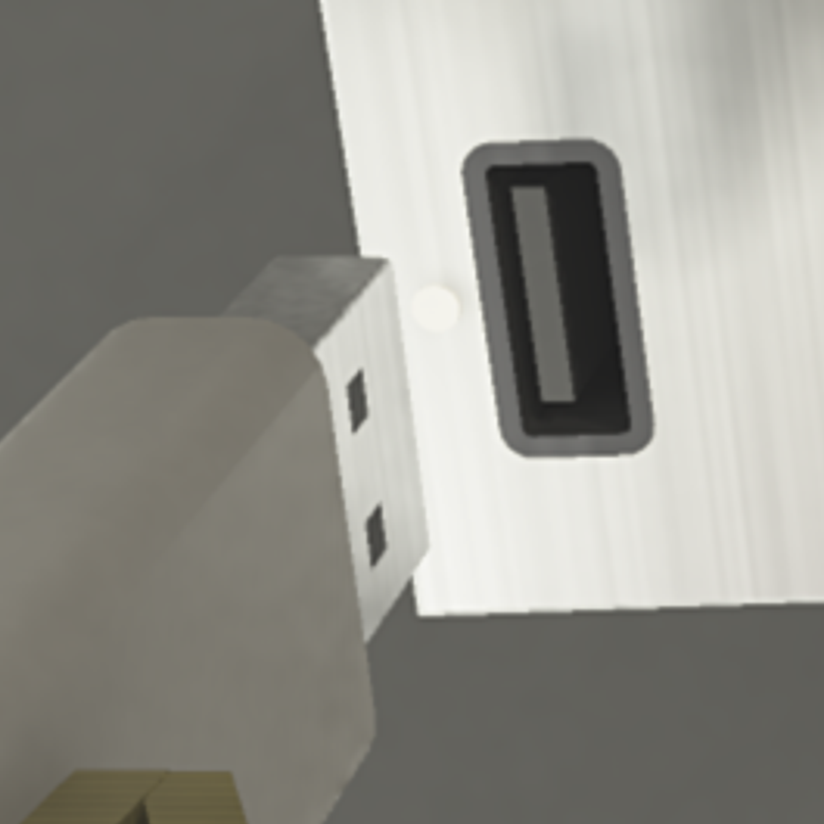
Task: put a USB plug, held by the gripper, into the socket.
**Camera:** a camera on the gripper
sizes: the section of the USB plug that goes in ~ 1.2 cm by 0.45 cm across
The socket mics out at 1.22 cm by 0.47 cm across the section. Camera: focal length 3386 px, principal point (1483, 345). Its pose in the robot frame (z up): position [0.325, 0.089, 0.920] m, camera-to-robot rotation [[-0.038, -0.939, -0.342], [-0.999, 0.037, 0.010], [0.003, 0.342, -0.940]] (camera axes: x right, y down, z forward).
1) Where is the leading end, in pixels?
(353, 405)
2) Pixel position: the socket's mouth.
(559, 301)
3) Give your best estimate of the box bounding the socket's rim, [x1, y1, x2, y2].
[483, 160, 633, 437]
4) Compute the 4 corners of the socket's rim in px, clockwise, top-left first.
(483, 165), (596, 160), (633, 433), (523, 437)
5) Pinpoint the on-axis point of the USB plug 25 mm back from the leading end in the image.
(95, 732)
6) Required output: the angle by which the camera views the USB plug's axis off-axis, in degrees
30°
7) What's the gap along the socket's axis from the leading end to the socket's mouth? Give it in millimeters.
17.4 mm
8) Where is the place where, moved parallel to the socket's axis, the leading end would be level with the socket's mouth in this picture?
(481, 257)
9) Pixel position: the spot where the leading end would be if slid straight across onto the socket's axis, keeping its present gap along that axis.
(442, 454)
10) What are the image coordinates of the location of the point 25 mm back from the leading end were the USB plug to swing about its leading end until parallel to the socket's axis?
(98, 701)
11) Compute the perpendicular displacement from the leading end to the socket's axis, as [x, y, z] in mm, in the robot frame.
[-2.1, -3.0, 0.0]
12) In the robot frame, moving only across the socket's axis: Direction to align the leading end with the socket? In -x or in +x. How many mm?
-x, 2.1 mm
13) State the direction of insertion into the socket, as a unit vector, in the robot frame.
[0.00, 0.00, -1.00]
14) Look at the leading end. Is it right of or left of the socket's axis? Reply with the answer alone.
Left
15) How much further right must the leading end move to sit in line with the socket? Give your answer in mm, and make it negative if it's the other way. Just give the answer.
+3.1
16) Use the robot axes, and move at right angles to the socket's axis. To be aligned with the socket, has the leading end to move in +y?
No
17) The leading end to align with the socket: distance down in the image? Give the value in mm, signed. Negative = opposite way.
+2.0
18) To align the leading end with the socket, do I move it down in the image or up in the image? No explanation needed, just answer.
Down
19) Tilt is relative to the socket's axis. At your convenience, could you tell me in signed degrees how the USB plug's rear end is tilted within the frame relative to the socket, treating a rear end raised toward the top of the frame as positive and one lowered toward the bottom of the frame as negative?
-2°
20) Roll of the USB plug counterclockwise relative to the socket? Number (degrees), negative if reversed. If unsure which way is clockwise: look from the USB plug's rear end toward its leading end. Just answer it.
-2
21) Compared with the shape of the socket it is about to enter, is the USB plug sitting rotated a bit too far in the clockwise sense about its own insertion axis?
Yes
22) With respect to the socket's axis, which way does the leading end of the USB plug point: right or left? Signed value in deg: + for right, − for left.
+1
